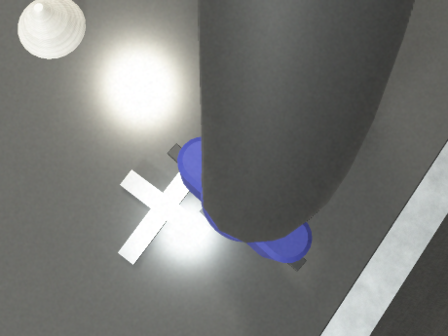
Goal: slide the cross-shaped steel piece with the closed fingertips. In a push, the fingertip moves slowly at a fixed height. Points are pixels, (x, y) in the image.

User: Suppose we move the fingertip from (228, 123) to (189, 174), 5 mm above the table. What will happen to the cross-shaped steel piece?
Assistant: It slides along with almost no turn.

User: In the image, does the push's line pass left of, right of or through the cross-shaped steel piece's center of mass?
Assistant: Through it

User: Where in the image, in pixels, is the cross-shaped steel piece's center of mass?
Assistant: (165, 207)

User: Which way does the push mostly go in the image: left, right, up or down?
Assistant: down
